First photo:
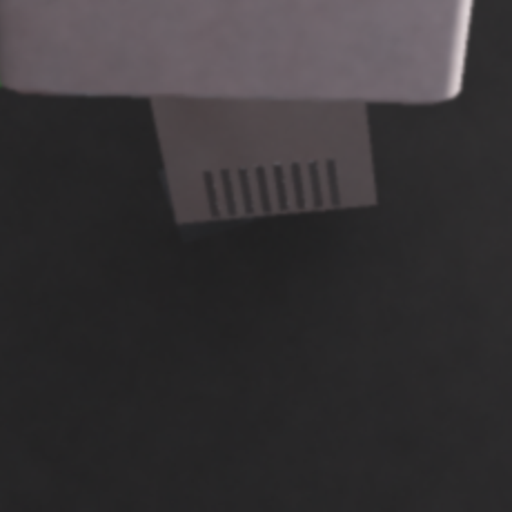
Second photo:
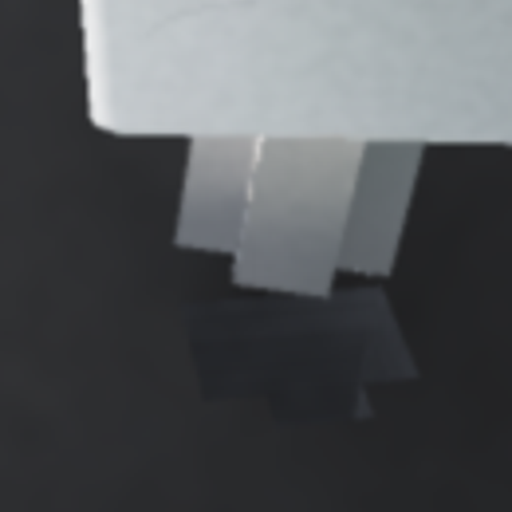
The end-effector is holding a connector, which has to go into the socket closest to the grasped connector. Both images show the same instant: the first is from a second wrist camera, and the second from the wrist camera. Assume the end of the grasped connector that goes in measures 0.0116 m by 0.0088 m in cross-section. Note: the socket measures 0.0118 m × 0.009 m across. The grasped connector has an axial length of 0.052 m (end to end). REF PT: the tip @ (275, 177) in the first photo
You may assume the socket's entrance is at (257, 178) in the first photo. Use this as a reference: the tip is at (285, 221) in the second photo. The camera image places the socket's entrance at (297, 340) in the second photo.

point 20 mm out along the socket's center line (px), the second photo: (362, 34)
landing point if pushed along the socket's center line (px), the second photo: (274, 278)
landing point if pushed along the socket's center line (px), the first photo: (283, 228)
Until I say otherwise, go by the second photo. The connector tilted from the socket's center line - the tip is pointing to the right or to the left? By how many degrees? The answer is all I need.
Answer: left, 1 degree
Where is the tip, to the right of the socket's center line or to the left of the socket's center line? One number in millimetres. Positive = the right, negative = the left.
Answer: -2
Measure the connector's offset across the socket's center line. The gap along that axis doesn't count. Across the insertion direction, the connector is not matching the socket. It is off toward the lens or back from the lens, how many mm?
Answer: Back from the lens, 4 mm.
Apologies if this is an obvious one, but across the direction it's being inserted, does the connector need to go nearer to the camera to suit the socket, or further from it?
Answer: nearer
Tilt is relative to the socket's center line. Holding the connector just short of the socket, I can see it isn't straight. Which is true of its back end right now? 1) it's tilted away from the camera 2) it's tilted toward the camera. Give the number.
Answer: 2
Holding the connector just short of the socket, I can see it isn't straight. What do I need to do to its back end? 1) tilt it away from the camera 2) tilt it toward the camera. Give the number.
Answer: 1
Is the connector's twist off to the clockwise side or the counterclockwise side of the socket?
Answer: clockwise
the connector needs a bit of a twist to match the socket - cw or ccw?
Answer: ccw
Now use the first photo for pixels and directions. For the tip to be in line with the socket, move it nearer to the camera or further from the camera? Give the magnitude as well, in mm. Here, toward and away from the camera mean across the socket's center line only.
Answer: further, 5 mm
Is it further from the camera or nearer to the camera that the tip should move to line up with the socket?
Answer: further
